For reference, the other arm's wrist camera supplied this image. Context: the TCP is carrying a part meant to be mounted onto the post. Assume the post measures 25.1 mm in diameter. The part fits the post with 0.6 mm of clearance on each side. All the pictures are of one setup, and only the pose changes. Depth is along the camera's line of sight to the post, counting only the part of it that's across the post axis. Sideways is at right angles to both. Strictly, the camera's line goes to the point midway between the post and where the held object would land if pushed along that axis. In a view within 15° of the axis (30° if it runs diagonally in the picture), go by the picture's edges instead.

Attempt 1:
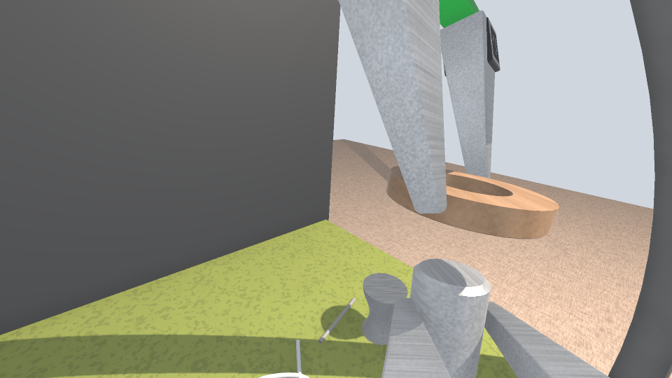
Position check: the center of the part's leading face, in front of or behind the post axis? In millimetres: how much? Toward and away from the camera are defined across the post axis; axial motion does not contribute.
2.9 mm in front
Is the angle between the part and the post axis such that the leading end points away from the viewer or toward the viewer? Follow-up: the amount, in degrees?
4° away
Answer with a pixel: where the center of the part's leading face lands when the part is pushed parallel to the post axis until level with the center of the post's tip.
(449, 274)
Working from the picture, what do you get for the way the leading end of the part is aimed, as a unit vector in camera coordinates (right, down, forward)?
[-0.14, 0.95, 0.28]

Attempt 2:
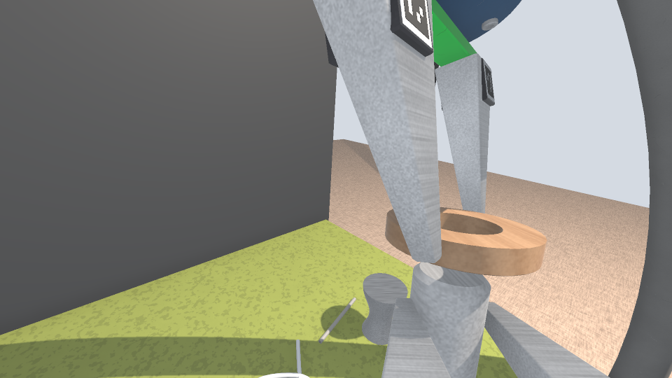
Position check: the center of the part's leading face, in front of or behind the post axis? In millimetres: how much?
0.0 mm
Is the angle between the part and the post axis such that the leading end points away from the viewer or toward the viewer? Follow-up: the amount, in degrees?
0°
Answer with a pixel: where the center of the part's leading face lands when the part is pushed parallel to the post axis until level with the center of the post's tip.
(450, 271)
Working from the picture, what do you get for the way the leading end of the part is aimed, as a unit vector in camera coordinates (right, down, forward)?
[-0.05, 0.98, 0.17]

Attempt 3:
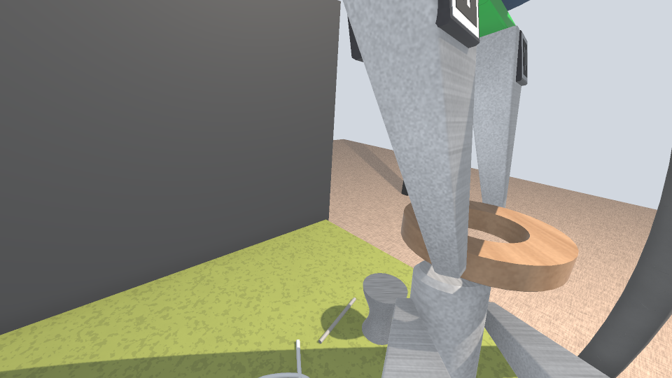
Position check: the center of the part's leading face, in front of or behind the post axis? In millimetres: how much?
1.6 mm in front
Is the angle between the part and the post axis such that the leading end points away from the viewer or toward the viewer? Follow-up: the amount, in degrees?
7° away
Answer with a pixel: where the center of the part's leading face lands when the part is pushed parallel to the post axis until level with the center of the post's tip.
(469, 277)
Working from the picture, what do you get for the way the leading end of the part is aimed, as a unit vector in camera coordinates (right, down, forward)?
[-0.06, 0.95, 0.31]

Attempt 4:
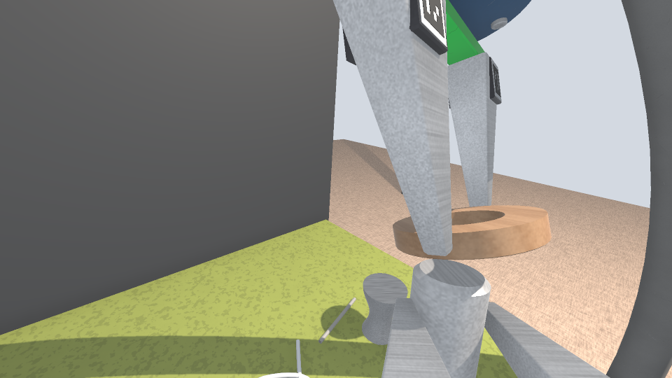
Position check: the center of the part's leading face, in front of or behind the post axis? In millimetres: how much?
3.8 mm behind
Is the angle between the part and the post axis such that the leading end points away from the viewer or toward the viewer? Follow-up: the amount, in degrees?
2° toward
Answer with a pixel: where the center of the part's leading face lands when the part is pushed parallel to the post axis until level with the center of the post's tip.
(459, 269)
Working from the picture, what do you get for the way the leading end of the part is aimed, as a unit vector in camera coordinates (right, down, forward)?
[0.17, 0.99, 0.02]

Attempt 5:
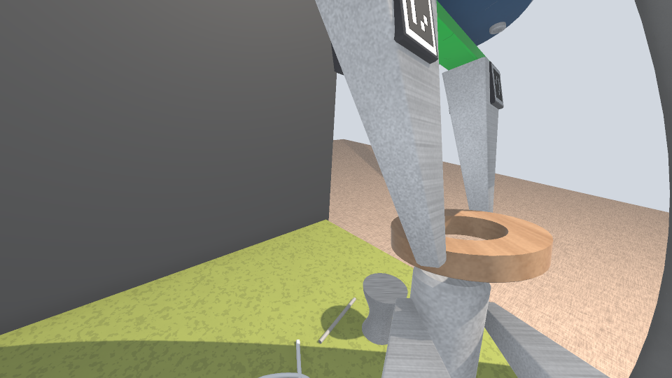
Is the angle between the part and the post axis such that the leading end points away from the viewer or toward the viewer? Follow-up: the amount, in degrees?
4° away
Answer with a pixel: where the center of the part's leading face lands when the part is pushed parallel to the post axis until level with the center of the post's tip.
(457, 271)
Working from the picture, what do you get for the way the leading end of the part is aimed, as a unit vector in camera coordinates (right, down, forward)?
[0.05, 0.98, 0.18]

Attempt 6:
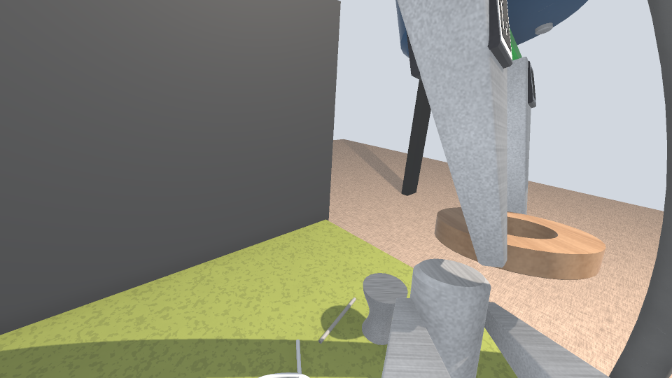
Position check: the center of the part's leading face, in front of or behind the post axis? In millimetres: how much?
12.3 mm behind
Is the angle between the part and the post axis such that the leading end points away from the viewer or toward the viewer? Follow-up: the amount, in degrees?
1° away
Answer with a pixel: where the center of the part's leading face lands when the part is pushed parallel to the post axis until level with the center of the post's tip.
(501, 270)
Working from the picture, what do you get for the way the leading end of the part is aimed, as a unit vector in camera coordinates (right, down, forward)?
[-0.06, 0.98, 0.20]

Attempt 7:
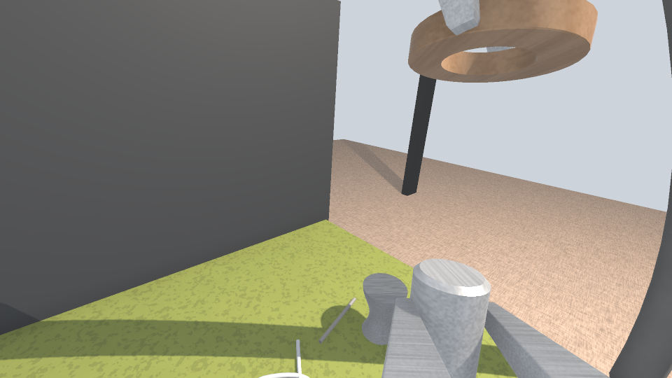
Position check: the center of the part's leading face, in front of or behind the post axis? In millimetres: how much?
2.6 mm behind
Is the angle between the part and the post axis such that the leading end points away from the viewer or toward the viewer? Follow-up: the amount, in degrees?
1° toward
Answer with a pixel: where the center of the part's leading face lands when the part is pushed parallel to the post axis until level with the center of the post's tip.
(456, 269)
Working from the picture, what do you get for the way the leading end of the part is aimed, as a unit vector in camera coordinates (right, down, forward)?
[-0.09, 0.98, 0.16]

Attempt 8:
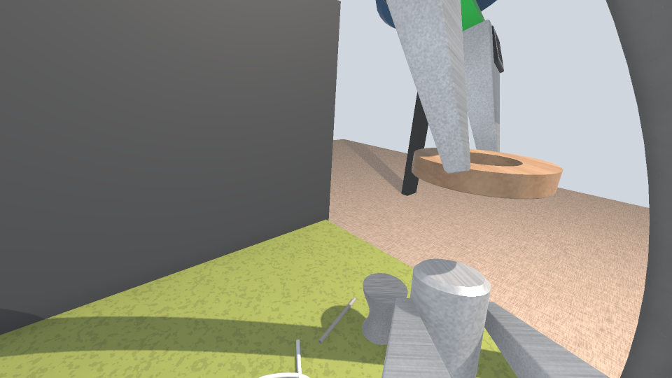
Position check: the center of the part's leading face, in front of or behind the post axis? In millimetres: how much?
17.0 mm behind
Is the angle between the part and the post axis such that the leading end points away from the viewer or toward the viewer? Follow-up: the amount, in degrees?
8° away
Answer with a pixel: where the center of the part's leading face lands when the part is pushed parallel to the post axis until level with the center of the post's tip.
(464, 257)
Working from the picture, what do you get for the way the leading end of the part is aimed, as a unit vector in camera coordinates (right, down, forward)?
[-0.04, 0.95, 0.32]
